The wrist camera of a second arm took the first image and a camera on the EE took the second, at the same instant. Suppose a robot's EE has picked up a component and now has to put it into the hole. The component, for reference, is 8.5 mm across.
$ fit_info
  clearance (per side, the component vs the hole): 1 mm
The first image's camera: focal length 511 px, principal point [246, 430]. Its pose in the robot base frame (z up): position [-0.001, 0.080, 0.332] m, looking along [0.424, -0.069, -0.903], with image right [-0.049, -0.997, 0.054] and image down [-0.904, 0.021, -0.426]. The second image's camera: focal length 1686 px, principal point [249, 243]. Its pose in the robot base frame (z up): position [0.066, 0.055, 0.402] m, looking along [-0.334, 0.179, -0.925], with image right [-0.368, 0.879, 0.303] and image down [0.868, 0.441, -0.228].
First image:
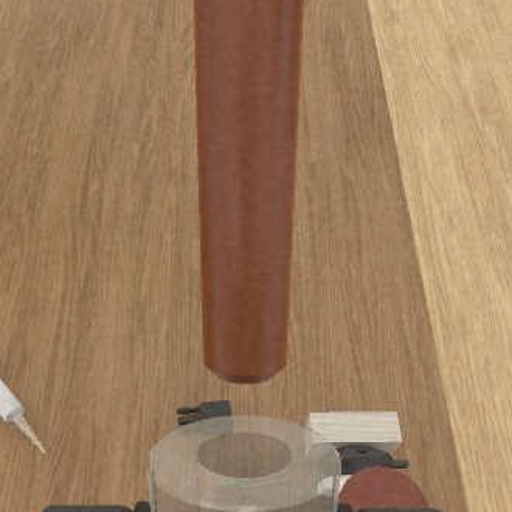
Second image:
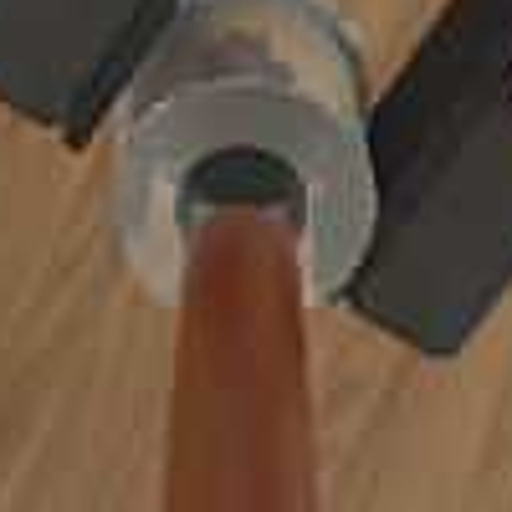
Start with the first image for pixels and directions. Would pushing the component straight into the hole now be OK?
Yes. It's lined up and straight, so guide it straight in.
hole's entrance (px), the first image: [244, 453]
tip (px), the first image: [245, 374]
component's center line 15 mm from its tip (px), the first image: [246, 214]
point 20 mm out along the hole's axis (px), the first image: [246, 262]
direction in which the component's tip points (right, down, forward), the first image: [-0.01, 0.90, 0.43]
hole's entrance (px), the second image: [241, 209]
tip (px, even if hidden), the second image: [241, 253]
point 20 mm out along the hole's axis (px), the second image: [241, 314]
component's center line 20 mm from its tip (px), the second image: [240, 374]
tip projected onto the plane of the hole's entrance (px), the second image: [241, 209]
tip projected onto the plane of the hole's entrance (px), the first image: [244, 453]
